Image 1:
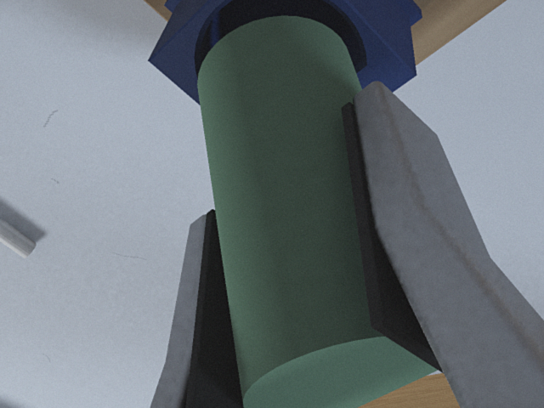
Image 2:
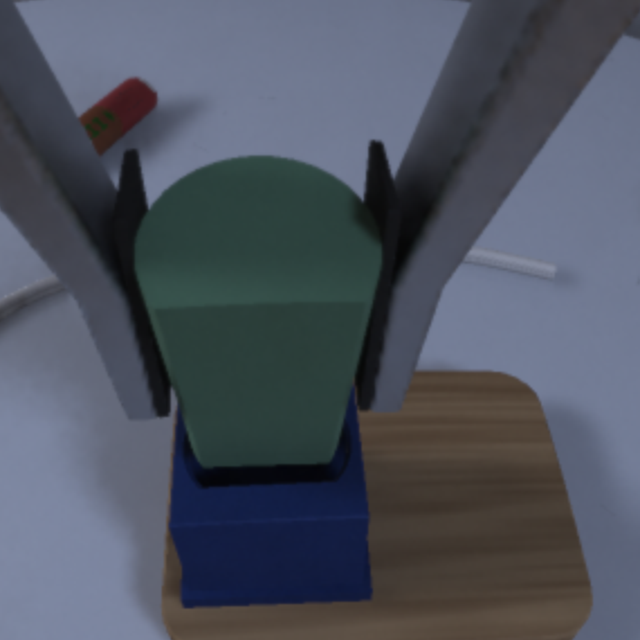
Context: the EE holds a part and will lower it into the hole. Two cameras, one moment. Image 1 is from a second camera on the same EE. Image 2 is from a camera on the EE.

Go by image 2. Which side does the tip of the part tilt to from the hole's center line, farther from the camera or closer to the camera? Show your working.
If it were straight, the part would be seen about 41° from end-on
It's seen about 21° from end-on
Its rear end leans 41 - 21 = 20° closer to the camera, so its tip points farther from the camera
Answer: farther
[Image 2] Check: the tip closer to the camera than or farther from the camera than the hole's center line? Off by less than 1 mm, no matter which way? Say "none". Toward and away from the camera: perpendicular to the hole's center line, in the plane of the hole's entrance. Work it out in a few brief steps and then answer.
Image 2: tip at [264, 424], hole at [266, 442]
Image 1: tip at [275, 80], hole at [279, 68]
Let g be the gap along the axis, d the offset away from image 2's camera, and s the offset to the right in image 2
s ≈ -0.1 mm
In image 2 it looks 3.5 mm out along the axis: 0.64 g + 0.77 d = 3.5
In image 1 it looks 2.3 mm out along the axis: 0.5 g - 0.46 d - 0.74 s = 2.3
Solving: g = 4.9 mm, d = 0.5 mm
Answer: none
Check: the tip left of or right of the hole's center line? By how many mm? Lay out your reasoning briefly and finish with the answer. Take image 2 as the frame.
Tip at [264, 424], hole at [266, 442]
Gap along the axis ≈ 4.9 mm
Pushed straight in, it lands at [266, 440]
Its miss has a component of 0.4 px left
Scale that way ≈ 5.12 px/mm
Offset = 0.4 / 5.12 = 0.1 mm
Answer: 0.1 mm left
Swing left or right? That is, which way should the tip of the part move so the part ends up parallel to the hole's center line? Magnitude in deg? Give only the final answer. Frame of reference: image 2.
1 degree right
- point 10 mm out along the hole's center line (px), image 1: [274, 96]
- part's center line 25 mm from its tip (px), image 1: [301, 185]
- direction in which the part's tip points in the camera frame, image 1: [-0.17, -0.79, 0.59]
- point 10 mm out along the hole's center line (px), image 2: [263, 408]
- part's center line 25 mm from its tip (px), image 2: [262, 367]
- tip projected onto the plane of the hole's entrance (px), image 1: [277, 67]
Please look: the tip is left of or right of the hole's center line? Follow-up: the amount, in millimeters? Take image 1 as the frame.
0.4 mm left
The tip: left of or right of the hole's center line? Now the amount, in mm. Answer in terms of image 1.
0.4 mm left
